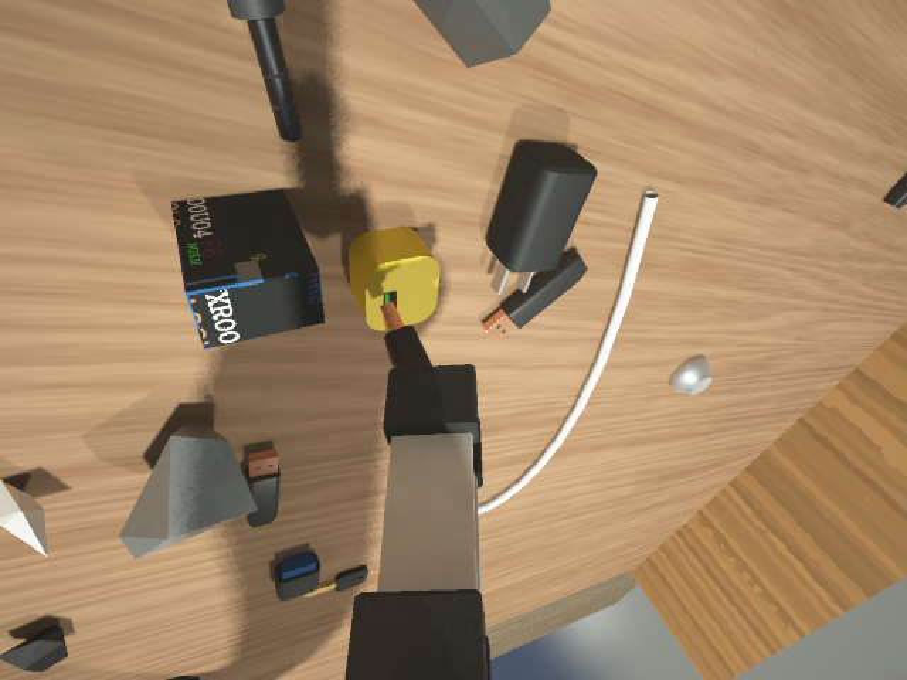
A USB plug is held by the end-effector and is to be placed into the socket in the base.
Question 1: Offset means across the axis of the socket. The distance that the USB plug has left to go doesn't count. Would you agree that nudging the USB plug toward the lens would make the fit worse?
Yes
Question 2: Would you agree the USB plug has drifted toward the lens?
Yes
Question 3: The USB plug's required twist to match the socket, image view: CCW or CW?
CW
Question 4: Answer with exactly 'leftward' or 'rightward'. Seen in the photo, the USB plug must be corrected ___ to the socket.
rightward
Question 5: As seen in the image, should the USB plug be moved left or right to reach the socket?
Right
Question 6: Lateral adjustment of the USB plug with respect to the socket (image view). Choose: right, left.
Right
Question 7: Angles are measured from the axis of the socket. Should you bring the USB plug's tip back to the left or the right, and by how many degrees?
The left, 3°
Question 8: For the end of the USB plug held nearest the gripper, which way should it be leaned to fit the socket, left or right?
right
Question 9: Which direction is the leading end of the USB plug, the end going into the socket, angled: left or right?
right
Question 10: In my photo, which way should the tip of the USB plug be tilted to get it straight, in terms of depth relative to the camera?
Away from the camera
